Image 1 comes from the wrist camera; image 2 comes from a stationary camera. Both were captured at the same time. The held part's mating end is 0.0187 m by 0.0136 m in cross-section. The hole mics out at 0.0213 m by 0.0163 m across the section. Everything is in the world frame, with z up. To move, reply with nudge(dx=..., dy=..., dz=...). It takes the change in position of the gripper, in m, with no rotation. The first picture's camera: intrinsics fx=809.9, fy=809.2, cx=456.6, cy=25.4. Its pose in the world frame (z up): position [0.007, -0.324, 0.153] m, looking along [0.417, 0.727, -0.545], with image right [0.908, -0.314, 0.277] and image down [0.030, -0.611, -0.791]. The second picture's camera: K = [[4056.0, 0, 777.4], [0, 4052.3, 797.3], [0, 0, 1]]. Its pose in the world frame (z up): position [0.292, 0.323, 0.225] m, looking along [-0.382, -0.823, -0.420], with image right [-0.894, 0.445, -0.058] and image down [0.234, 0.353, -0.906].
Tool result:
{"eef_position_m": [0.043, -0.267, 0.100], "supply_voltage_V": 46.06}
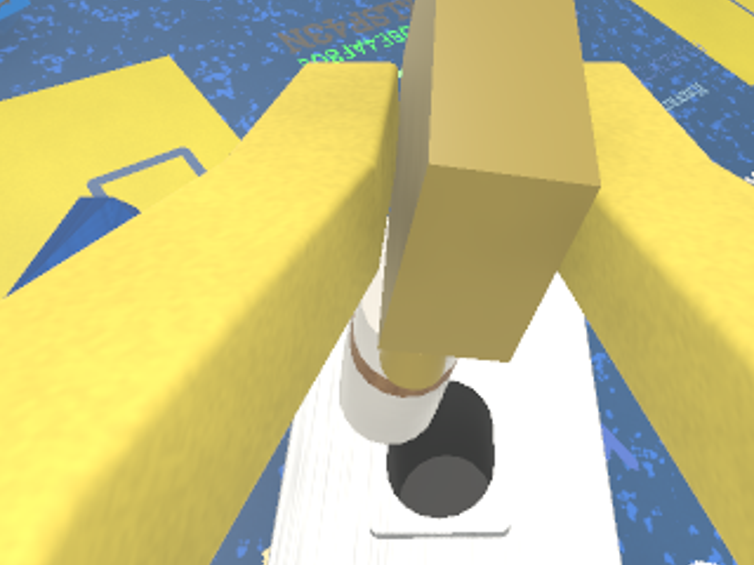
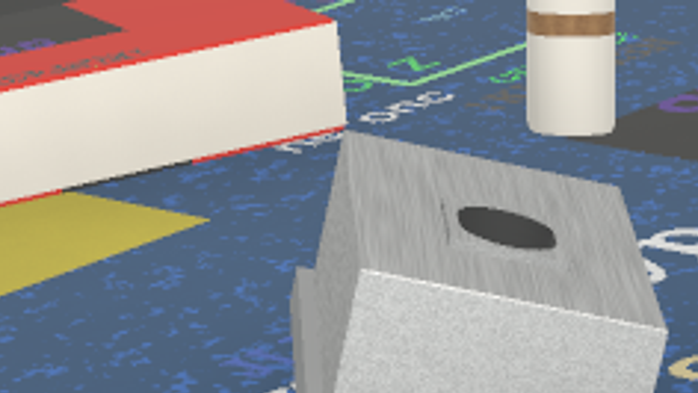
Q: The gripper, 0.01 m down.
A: nudge(dx=0.000, dy=0.000, dz=-0.010)
